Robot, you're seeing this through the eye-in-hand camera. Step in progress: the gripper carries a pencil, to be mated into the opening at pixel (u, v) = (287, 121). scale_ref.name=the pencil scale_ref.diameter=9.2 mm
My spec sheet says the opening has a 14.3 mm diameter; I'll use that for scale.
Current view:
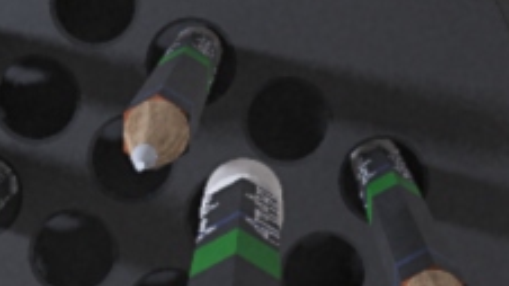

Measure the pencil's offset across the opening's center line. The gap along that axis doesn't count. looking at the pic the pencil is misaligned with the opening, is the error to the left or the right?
to the left

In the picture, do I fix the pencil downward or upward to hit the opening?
Fix it downward in the picture.

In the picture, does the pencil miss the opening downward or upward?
It misses upward in the picture.

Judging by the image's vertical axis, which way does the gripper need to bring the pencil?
Down
